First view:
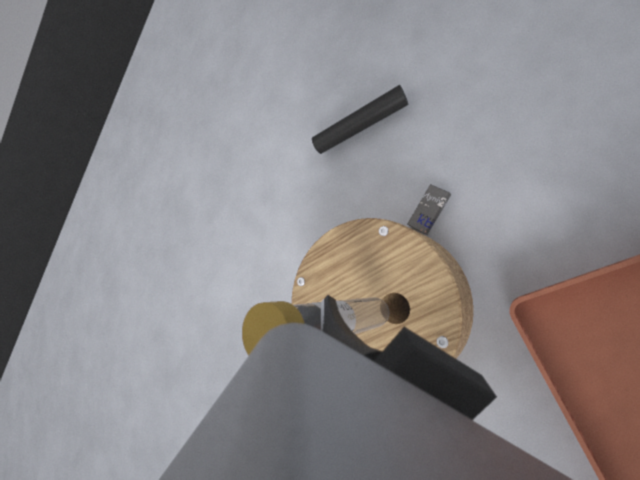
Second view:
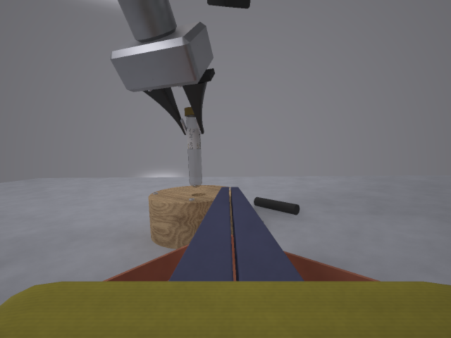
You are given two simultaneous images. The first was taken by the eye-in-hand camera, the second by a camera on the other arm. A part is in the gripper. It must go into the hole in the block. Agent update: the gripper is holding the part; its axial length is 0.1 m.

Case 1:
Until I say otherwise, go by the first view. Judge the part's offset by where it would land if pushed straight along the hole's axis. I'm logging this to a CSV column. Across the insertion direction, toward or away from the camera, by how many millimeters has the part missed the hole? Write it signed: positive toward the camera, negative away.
-6.5
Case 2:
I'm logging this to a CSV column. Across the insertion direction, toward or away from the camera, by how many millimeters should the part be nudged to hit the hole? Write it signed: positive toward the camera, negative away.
6.5
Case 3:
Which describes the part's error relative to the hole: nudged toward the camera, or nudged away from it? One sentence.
It's nudged away from the camera.
